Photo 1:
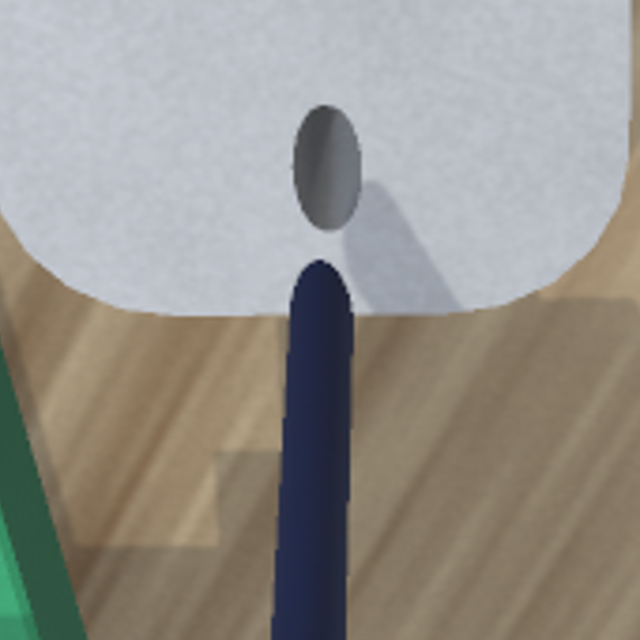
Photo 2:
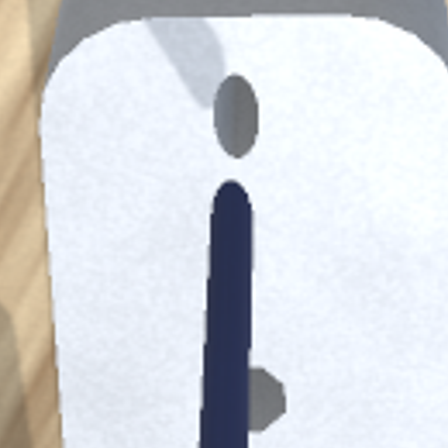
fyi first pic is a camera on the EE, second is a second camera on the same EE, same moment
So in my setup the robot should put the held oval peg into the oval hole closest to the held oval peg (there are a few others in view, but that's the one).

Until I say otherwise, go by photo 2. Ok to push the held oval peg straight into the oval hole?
Yes. It's lined up and straight, so slide it straight in.

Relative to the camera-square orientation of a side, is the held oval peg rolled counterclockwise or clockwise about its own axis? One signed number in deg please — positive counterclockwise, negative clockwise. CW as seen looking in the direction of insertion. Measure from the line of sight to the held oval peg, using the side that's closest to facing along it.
+3
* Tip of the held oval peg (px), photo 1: (321, 321)
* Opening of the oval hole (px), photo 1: (327, 168)
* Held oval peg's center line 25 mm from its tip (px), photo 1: (310, 578)
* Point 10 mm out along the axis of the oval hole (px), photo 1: (324, 250)
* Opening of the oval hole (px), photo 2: (236, 116)
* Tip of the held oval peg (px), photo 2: (232, 219)
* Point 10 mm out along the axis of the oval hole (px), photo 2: (234, 171)
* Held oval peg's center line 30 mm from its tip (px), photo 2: (224, 432)
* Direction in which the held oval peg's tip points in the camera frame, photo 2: [0.05, -0.44, 0.89]
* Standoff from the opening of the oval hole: 18.1 mm
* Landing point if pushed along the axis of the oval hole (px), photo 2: (236, 116)
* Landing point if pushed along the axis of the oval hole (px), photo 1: (327, 168)
